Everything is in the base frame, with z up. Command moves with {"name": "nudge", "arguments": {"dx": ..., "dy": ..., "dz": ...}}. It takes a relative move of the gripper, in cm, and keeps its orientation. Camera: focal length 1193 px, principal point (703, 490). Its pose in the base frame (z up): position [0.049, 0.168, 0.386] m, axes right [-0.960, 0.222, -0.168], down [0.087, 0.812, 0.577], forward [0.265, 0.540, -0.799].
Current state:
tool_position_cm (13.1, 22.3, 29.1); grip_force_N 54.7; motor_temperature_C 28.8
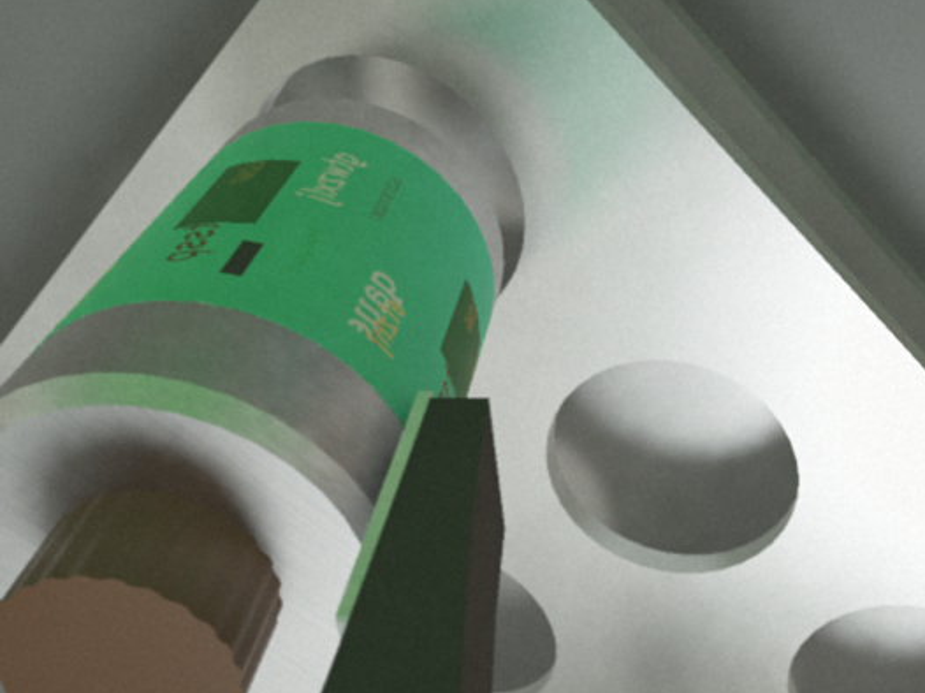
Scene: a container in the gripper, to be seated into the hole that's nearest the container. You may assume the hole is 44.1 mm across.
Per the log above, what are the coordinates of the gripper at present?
(13.1, 22.3, 29.1)

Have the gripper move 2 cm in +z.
{"name": "nudge", "arguments": {"dx": 0.0, "dy": 0.0, "dz": 2.0}}
